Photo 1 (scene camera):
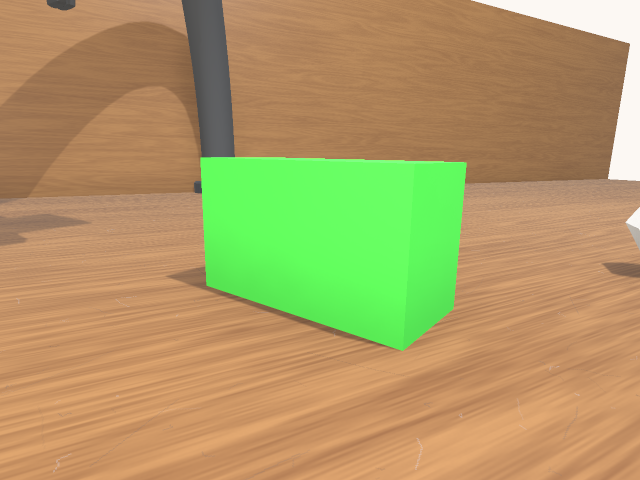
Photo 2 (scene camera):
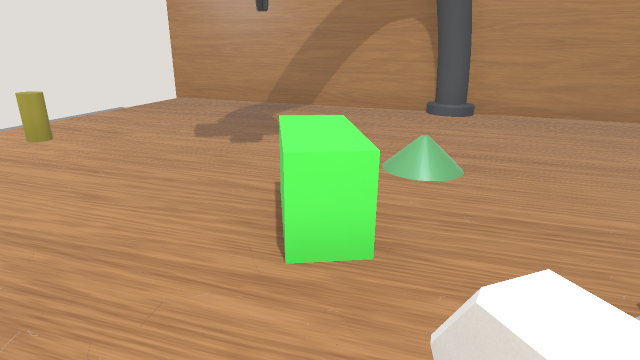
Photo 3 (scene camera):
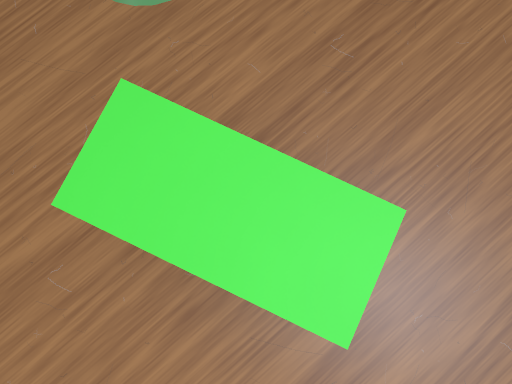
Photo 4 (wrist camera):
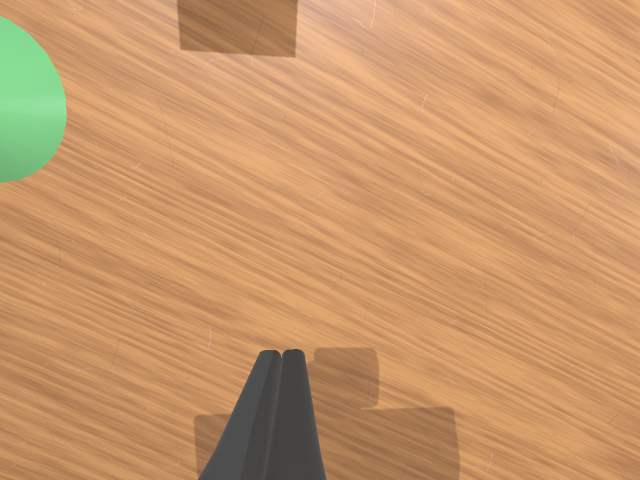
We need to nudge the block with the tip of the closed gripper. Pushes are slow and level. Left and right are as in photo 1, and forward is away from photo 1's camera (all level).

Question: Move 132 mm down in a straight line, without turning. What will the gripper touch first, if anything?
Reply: Nothing
